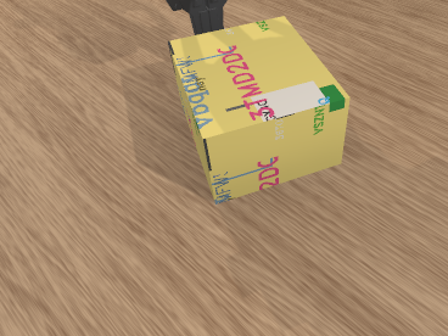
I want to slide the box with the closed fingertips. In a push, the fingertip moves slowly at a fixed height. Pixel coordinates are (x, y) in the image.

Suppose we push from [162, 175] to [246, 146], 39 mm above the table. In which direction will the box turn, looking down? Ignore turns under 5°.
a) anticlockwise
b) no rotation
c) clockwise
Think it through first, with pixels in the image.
In the image, it goes mostly right.
The center of mass is at [253, 101]. Projected to the push's height, it's at [252, 88].
The push's line passes below the center of mass.
Pushing right, below the center of mass, turns it counterclockwise.
Answer: a
